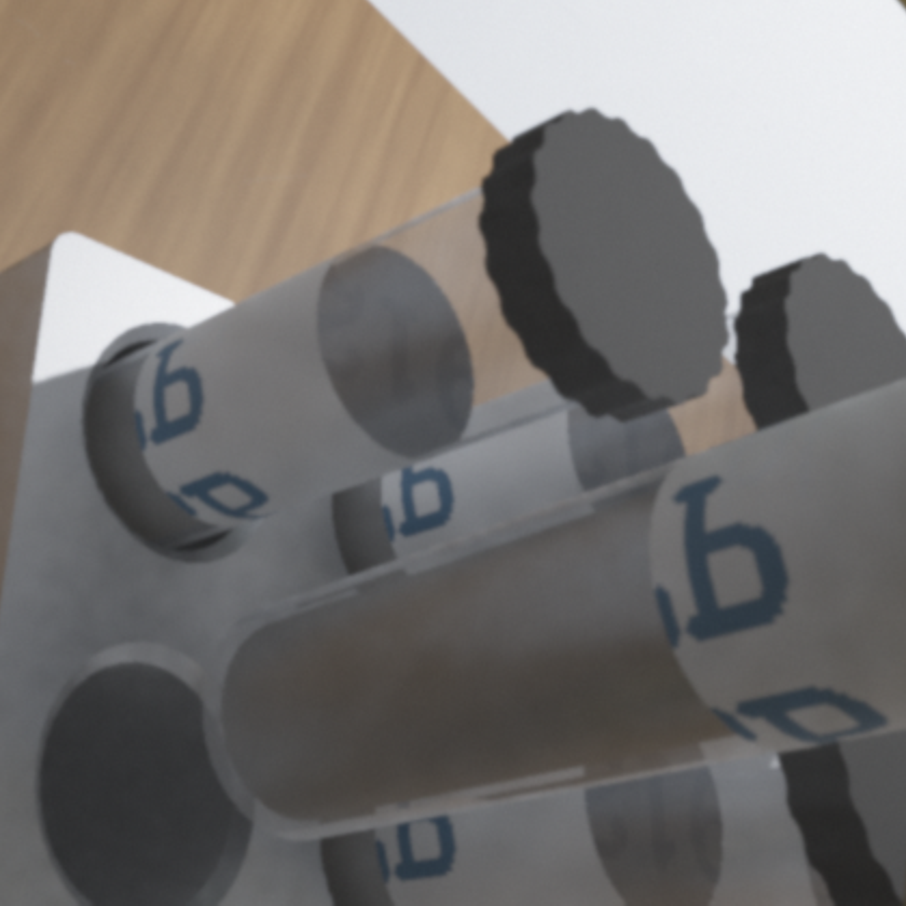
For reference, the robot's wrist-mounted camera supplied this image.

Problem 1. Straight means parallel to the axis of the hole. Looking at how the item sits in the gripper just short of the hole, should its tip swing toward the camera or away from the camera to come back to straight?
Its tip should swing 4° toward the camera.
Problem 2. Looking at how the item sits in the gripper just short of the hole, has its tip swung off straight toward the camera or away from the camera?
Its tip has swung 4° away from the camera.
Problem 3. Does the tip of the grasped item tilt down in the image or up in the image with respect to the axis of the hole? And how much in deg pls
down, 1°
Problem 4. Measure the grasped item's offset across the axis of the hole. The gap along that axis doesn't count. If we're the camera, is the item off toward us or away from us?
away from us
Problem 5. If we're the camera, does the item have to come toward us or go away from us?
toward us
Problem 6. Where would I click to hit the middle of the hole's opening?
(150, 784)
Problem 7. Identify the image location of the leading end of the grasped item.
(289, 720)
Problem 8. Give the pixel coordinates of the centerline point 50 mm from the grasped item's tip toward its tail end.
(602, 635)
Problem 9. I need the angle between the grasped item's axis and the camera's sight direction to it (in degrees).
39°
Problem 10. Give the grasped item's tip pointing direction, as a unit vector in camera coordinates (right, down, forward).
[-0.62, 0.41, 0.67]
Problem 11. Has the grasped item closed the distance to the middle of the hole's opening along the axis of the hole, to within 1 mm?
no
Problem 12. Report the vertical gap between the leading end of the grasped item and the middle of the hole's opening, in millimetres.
16 mm
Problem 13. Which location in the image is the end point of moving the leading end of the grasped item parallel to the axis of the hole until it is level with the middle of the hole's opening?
(202, 740)
